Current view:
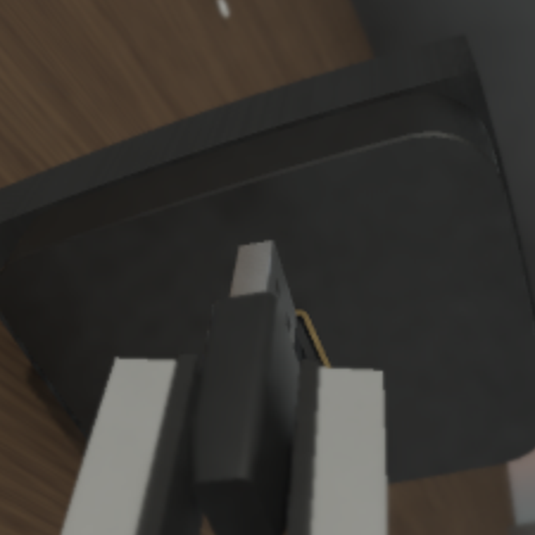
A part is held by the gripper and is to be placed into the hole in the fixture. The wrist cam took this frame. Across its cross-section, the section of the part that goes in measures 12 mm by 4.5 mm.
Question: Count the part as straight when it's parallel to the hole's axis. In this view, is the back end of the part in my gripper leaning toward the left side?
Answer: No

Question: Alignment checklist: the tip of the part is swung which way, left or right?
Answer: left

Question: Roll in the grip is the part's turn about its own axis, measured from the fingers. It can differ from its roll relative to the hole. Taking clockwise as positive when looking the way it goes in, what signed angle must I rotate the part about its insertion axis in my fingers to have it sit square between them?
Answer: 14°

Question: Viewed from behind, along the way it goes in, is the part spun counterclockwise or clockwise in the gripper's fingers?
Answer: counterclockwise

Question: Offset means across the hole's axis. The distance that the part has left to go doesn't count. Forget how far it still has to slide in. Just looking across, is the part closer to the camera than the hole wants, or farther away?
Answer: closer

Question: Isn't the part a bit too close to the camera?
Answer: Yes

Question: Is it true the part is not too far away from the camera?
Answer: Yes

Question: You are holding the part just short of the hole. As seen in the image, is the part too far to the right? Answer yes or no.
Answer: No

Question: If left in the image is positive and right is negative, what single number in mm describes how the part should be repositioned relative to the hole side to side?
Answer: -5.6 mm

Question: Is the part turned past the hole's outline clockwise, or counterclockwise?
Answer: clockwise
